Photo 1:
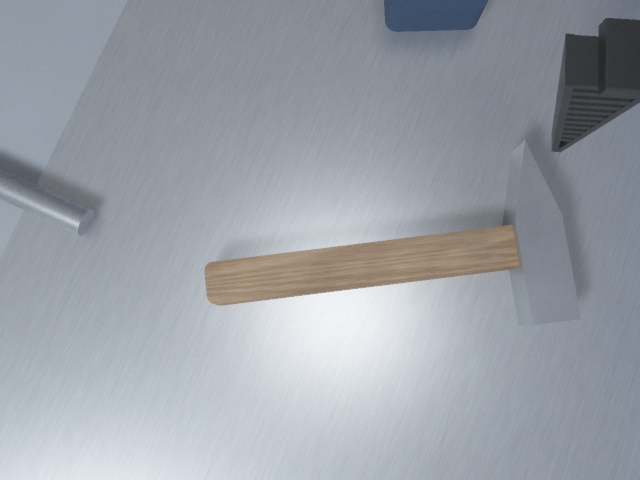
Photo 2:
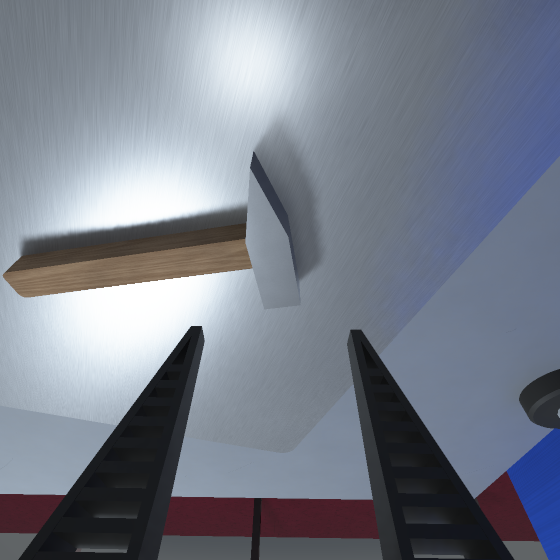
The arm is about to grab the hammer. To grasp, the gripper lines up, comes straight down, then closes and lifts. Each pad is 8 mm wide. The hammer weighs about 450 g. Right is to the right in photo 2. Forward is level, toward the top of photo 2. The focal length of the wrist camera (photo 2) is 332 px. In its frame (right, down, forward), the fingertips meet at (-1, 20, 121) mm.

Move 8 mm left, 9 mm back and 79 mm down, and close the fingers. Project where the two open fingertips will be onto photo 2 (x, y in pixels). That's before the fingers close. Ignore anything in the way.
(217, 237) and (311, 239)

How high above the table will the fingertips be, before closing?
33 mm

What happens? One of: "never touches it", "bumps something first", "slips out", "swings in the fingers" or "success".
never touches it
